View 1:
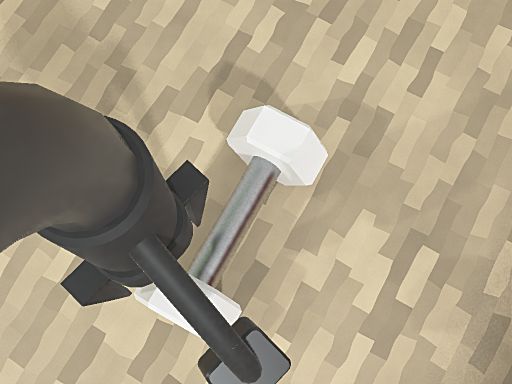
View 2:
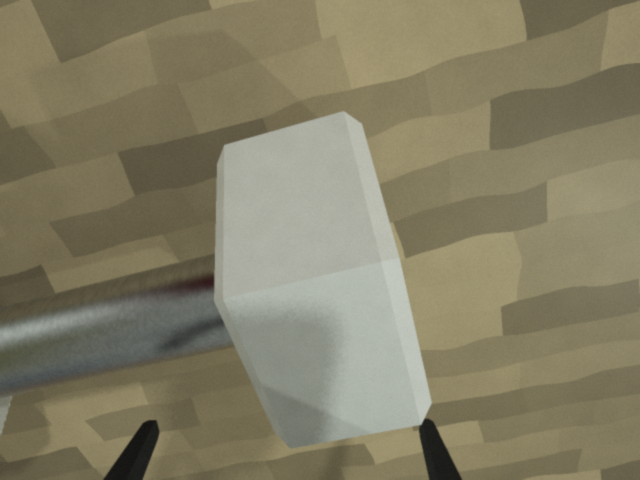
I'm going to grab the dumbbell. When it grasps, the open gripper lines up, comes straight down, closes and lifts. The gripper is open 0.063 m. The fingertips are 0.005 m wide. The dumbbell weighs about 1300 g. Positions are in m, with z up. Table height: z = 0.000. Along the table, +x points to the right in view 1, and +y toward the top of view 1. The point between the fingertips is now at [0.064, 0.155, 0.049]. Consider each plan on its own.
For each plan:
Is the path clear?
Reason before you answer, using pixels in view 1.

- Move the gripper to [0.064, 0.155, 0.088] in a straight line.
Path of the gripper's tip: [163, 257] to [153, 248]
Height above the table: 0.049 m to 0.088 m
Nothing is in the way.
Answer: Yes

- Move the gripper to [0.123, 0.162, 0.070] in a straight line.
Path of the gripper's tip: [163, 257] to [248, 242]
Height above the table: 0.049 m to 0.070 m
After 0.013 m, a finger hits the dumbbell at [149, 290].
Answer: No

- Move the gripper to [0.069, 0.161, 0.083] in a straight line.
Path of the gripper's tip: [163, 257] to [164, 240]
Height above the table: 0.049 m to 0.083 m
Nothing is in the way.
Answer: Yes
